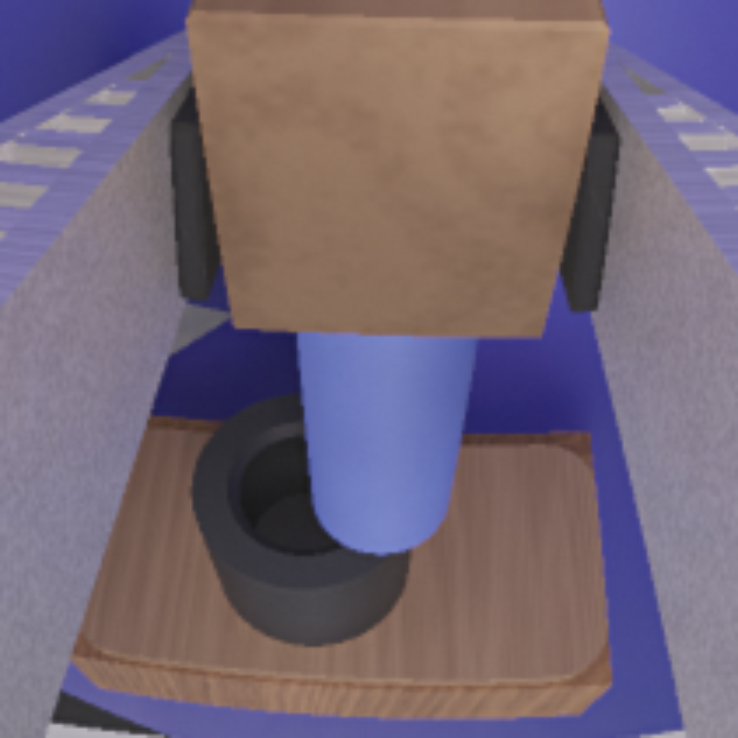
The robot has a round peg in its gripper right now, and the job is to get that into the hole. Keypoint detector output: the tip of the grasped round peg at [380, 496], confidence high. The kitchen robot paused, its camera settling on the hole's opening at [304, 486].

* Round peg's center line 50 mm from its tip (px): [387, 342]
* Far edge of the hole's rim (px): [303, 430]
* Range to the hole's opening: 18.6 cm
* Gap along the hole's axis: 13.5 mm
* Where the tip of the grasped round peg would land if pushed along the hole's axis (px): [379, 524]
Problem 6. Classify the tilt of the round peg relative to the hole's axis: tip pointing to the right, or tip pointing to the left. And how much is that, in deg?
0 degrees
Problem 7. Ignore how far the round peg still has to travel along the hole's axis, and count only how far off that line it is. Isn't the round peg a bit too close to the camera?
Yes
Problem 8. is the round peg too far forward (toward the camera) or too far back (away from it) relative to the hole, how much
too far forward, 8.5 mm
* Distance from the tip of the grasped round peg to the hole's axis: 15.8 mm
